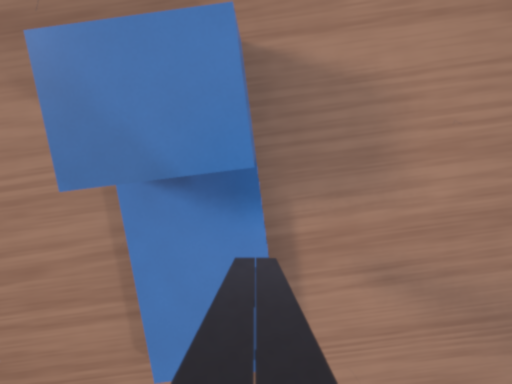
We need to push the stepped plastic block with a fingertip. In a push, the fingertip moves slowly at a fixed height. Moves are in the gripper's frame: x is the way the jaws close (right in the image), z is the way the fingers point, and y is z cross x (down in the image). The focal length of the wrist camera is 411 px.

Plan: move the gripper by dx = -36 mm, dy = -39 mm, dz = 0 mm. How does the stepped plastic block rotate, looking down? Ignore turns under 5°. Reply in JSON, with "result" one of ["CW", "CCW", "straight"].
{"result": "straight"}

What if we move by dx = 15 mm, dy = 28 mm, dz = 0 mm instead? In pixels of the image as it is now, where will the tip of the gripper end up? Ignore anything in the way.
(299, 351)

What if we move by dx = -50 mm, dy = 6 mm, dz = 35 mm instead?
(128, 250)
